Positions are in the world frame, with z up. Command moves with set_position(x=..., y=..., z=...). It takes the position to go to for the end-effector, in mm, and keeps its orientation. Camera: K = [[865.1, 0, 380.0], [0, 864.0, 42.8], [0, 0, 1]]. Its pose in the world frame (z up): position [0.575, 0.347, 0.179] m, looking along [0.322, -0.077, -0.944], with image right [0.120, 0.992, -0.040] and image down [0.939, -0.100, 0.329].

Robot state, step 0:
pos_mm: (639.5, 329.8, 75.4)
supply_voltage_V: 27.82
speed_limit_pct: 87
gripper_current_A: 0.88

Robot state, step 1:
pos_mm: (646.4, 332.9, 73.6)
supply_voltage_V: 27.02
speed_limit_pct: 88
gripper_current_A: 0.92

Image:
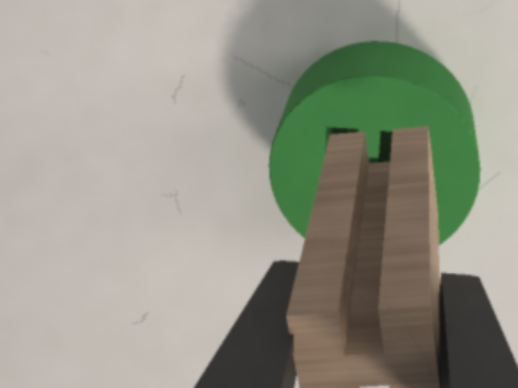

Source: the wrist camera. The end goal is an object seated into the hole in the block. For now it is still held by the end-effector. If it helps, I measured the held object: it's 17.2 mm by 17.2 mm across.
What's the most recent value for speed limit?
88%
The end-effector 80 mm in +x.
set_position(x=726.4, y=332.9, z=73.6)
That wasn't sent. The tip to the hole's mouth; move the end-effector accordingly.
set_position(x=656.5, y=327.2, z=51.2)
